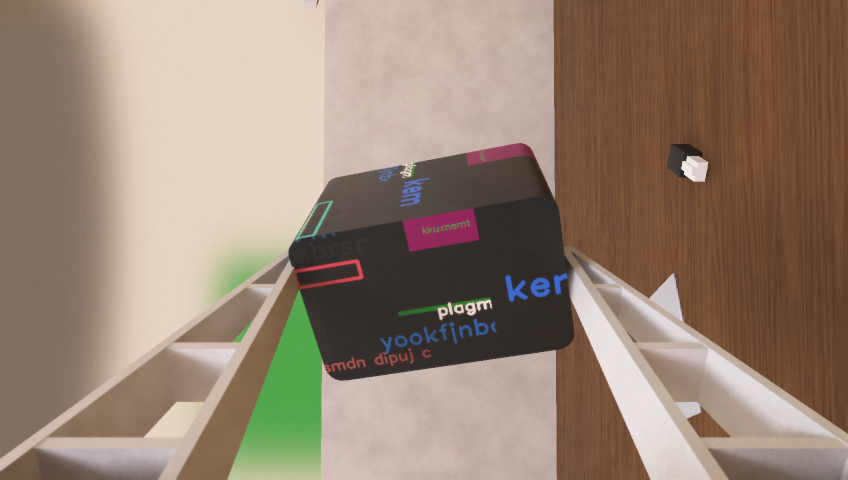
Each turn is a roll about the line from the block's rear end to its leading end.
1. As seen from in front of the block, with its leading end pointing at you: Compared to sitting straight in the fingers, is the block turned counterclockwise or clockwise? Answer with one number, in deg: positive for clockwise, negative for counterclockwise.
12

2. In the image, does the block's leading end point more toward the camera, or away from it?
away

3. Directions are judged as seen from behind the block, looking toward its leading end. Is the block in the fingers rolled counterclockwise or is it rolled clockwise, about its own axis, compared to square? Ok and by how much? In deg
counterclockwise, 12°

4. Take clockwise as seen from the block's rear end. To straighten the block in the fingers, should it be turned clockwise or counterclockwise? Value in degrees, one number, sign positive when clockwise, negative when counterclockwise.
12
